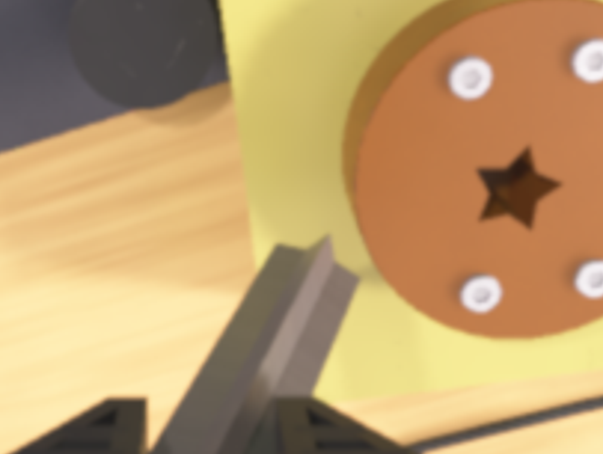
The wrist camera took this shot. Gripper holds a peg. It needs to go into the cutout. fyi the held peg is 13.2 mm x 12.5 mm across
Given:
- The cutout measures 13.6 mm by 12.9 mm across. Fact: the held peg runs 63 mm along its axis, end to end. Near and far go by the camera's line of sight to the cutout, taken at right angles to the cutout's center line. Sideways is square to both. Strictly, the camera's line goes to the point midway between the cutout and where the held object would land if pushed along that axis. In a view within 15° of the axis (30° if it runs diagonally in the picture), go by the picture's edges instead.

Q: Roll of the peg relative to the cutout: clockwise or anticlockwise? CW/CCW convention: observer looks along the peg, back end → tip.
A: clockwise
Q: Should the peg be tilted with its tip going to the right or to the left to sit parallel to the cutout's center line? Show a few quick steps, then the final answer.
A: Tip at (314, 271)
30 mm back along its center line: (263, 371)
If it were straight, that would be at (337, 363)
The difference has a component of 69.4 px to the left
At about 8.23 px/mm, that's 69.4 / 8.23 = 8.4 mm
Its back end leans asin(8.4 / 30) = 16° that way, so its tip points to the right
Answer: left
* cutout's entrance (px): (515, 190)
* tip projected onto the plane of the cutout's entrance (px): (308, 251)
